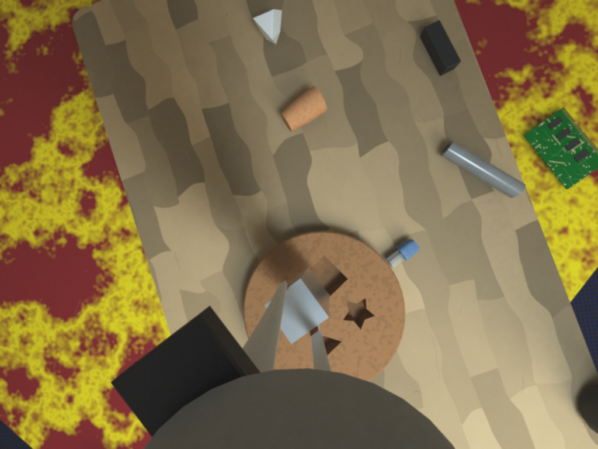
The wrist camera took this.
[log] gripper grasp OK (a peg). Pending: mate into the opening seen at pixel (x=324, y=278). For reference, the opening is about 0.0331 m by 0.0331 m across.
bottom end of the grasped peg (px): (305, 291)
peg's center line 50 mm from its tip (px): (297, 307)
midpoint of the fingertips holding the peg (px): (299, 305)
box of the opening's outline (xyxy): [301, 255, 347, 301]

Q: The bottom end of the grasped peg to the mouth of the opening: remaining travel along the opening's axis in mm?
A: Unclear from nearly end-on: probably 7 to 33 mm. A side view would help.
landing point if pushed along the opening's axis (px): (306, 285)

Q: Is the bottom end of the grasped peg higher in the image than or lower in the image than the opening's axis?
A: lower

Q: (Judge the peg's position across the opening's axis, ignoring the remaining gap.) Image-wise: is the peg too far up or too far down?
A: Too far down

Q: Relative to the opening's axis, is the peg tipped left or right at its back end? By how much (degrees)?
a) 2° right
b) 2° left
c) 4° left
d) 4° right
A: c

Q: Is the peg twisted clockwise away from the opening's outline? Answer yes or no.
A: Yes

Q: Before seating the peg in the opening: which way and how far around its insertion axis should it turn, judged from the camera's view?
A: counterclockwise 8°
